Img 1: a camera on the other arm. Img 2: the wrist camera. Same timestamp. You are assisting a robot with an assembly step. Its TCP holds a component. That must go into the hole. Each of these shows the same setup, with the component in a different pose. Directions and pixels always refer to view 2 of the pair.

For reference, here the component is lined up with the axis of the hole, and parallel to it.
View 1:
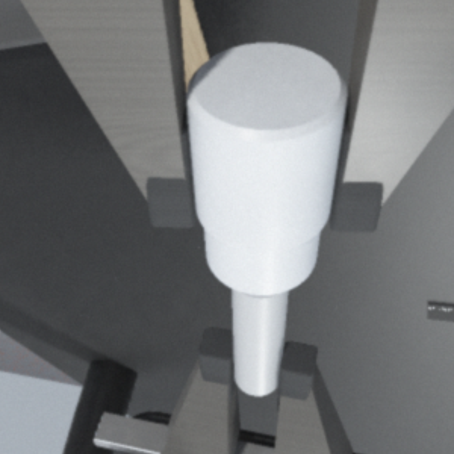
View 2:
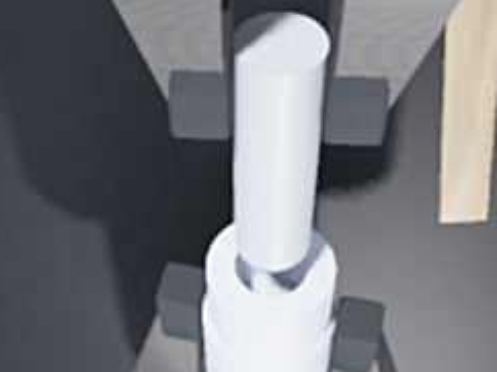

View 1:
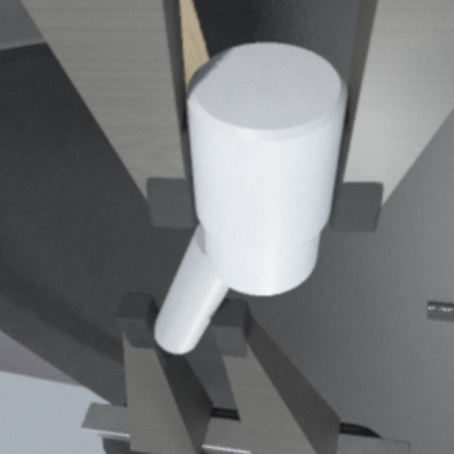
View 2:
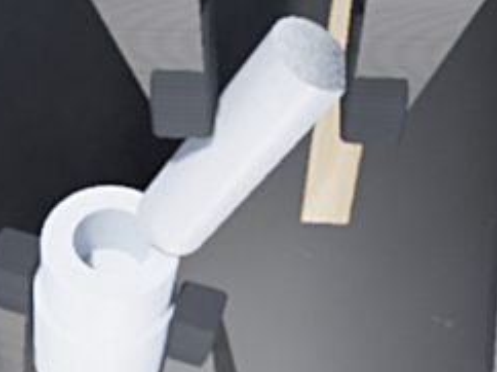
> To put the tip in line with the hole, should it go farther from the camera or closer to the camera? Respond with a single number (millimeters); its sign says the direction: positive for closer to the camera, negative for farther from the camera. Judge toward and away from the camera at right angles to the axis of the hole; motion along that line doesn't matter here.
4.2

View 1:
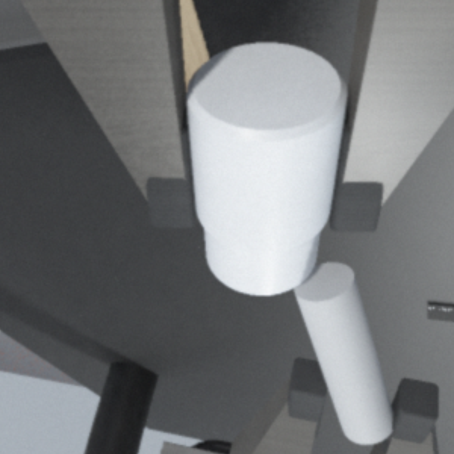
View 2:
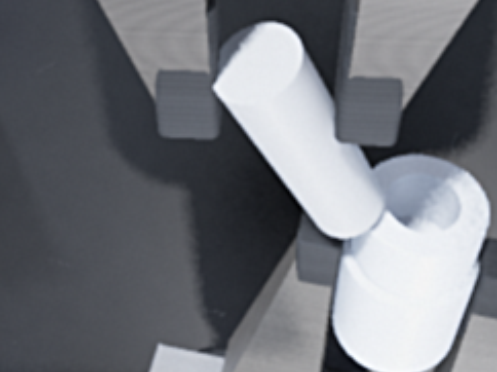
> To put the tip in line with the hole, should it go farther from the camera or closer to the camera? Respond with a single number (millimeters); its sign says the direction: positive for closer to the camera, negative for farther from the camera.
-6.7

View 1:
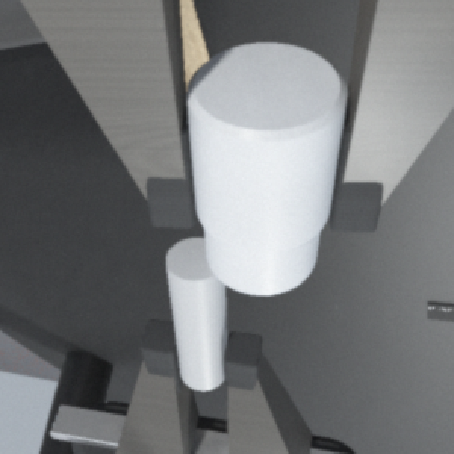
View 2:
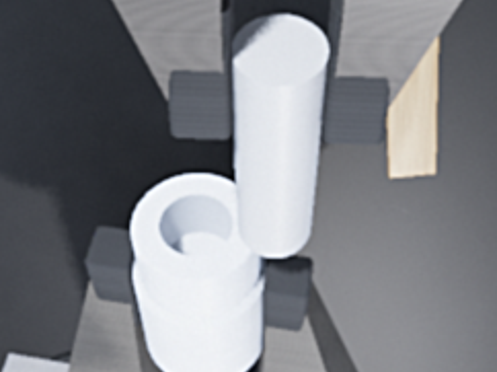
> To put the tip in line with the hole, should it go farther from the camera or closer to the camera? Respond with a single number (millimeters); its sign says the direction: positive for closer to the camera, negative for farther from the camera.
-3.3

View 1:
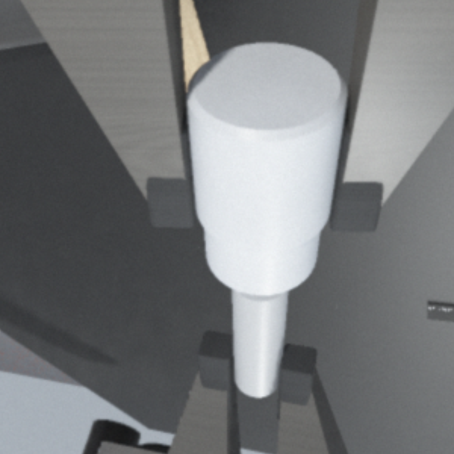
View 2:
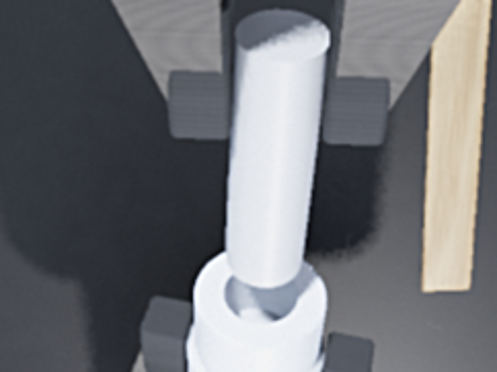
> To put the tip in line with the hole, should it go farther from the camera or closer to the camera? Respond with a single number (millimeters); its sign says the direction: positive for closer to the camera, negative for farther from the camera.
0.2

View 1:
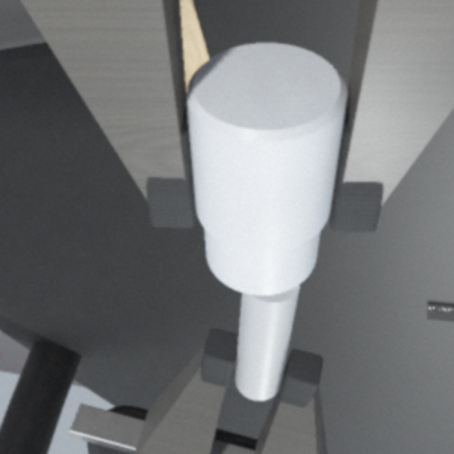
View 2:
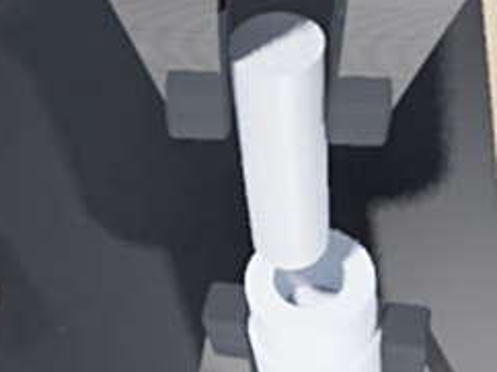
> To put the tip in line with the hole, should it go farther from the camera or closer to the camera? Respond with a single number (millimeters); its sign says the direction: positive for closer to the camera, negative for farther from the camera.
1.5
